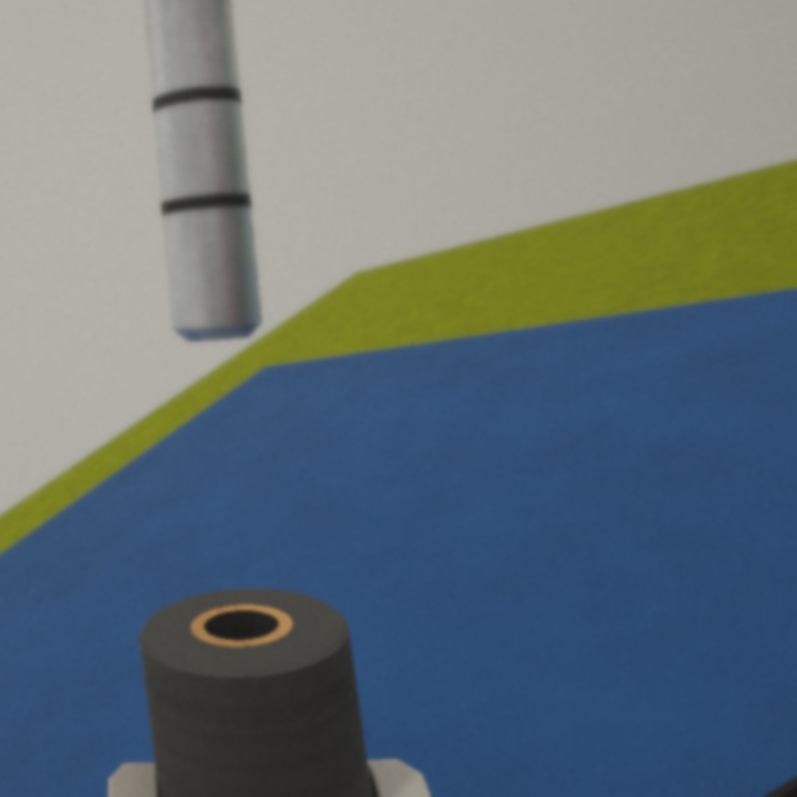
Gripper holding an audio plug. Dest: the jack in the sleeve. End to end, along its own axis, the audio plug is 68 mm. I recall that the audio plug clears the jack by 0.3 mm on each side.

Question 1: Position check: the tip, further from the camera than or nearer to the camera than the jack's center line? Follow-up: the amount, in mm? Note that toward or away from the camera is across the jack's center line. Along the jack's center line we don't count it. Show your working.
Tip at (217, 338), jack at (241, 625)
Gap along the axis ≈ 28.7 mm
Pushed straight in, it lands at (272, 750)
Its miss has a component of 124.6 px nearer to the camera
Scale that way ≈ 5.79 px/mm
Offset = 124.6 / 5.79 = 21.5 mm
Final answer: Nearer, 21.5 mm
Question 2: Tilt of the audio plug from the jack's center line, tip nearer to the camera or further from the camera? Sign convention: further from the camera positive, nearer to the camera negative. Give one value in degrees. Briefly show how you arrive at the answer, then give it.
If it were straight, the audio plug would be seen about 84° from end-on
It's seen about 87° from end-on
Its rear end leans 87 - 84 = 3° further from the camera, so its tip points nearer to the camera
Final answer: -3
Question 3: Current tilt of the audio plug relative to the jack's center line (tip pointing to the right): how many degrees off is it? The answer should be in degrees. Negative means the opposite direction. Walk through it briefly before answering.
Tip at (217, 338)
20 mm back along its center line: (193, 63)
If it were straight, that would be at (181, 61)
The difference has a component of 11.8 px to the right
At about 14.04 px/mm, that's 11.8 / 14.04 = 0.8 mm
Its rear end leans asin(0.8 / 20) = 2° that way, so its tip points to the left
Final answer: -2
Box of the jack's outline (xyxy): [203, 610, 279, 641]
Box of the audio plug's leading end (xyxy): [186, 336, 249, 341]
